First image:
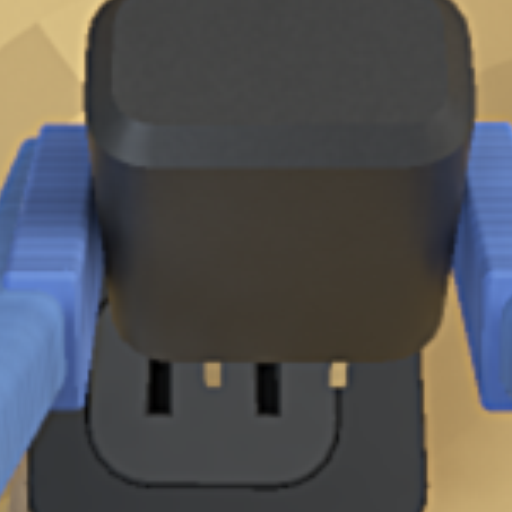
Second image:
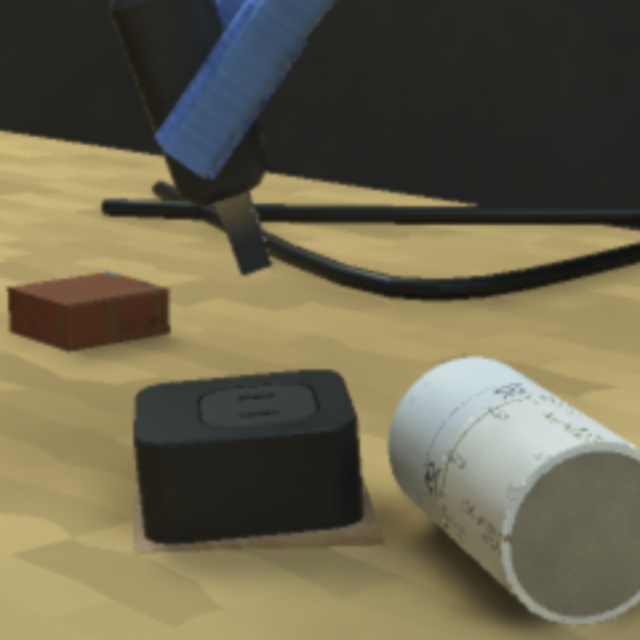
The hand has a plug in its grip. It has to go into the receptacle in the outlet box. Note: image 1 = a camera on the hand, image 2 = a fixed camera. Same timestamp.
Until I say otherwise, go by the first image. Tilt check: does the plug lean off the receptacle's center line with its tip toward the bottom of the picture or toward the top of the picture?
down

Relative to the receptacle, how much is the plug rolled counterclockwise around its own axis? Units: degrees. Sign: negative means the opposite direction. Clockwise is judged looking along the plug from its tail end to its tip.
-1

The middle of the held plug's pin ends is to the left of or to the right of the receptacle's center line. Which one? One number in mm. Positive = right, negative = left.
4.1

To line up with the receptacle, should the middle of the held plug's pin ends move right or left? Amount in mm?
left, 4.1 mm

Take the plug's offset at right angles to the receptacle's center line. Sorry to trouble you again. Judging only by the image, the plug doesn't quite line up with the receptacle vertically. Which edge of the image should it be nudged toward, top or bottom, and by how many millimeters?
Top, 2.1 mm

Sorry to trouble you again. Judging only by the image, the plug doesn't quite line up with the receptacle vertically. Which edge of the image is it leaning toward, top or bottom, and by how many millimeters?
Bottom, 2.1 mm

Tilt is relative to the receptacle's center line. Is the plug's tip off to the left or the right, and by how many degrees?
The right, 6°

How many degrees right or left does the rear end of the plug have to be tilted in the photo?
6° right.
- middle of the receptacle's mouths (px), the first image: (213, 381)
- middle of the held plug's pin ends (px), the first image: (275, 359)
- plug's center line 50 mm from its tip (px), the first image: (278, 107)
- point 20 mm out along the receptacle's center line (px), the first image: (228, 351)
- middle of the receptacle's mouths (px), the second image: (257, 404)
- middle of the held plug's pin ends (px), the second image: (255, 261)
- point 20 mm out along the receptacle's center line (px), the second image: (249, 306)
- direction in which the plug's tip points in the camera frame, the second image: [0.31, 0.84, 0.44]
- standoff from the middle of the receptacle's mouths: 27.9 mm
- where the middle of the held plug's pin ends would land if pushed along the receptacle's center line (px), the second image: (267, 398)
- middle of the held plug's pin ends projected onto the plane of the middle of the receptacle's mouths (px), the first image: (248, 400)
